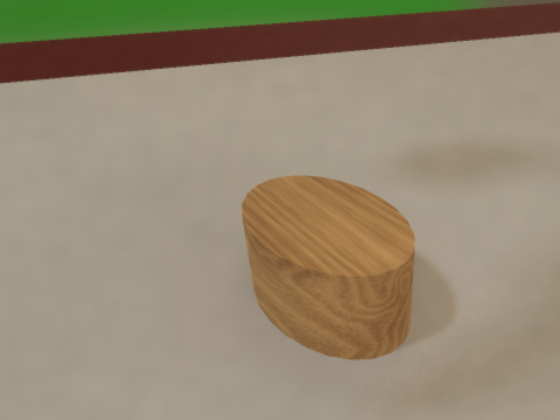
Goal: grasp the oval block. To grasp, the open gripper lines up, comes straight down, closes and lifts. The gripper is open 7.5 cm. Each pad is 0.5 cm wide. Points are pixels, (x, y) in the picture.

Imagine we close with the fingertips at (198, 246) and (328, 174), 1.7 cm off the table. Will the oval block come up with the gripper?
No
